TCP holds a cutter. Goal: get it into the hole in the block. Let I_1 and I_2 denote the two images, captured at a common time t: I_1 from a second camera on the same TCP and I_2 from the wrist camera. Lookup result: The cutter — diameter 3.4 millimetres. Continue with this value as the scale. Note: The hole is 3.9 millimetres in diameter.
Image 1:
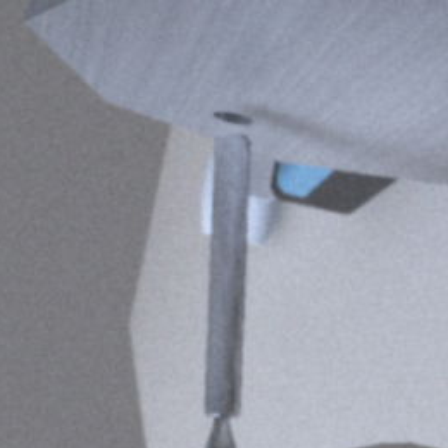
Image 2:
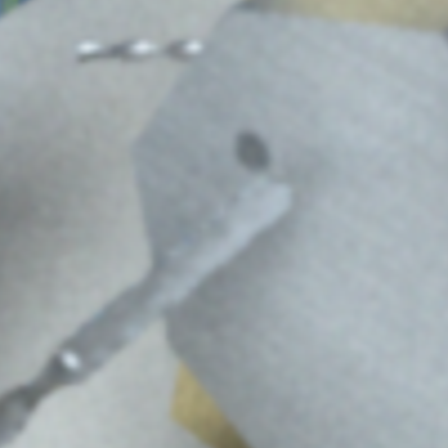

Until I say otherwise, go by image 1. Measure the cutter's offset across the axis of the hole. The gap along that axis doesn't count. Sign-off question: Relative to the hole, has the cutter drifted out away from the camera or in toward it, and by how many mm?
In toward the camera, 4.9 mm
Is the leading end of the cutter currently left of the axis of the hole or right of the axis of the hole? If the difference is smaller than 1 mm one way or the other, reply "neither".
neither
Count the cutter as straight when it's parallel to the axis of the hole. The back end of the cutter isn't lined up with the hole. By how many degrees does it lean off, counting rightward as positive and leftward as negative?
+8°
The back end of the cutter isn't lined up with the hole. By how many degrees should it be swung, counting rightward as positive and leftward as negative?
-8°
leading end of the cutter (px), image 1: (232, 137)
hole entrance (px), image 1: (233, 118)
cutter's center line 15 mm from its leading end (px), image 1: (226, 301)
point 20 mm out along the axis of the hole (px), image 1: (194, 324)
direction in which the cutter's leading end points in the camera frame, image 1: [0.04, -1.00, -0.04]
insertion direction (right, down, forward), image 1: [0.19, -0.98, -0.03]
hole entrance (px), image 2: (252, 152)
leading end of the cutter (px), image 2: (276, 190)
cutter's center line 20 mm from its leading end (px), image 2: (115, 326)
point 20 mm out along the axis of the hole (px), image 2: (93, 251)
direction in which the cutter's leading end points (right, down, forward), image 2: [0.73, -0.56, 0.39]
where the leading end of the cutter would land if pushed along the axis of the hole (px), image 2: (297, 177)
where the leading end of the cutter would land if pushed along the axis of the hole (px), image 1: (238, 105)
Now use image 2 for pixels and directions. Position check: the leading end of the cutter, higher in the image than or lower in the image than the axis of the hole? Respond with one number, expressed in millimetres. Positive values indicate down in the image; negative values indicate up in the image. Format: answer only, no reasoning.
3.8
